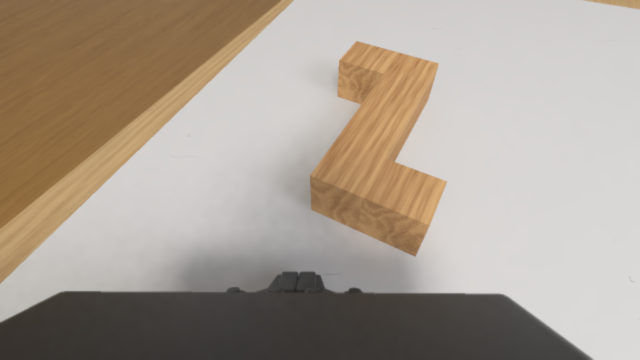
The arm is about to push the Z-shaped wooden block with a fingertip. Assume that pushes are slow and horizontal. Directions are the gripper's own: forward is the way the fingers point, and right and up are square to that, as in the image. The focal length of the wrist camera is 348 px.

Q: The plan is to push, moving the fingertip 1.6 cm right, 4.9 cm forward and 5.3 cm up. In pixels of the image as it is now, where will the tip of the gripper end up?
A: (331, 165)

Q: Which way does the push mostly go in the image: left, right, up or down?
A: up

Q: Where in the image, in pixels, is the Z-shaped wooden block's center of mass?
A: (380, 130)

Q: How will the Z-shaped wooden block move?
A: It slides, and turns clockwise by about 10° (seen from above).

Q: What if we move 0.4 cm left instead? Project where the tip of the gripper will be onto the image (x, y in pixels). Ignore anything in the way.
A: (290, 287)

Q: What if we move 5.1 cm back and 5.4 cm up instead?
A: (286, 167)
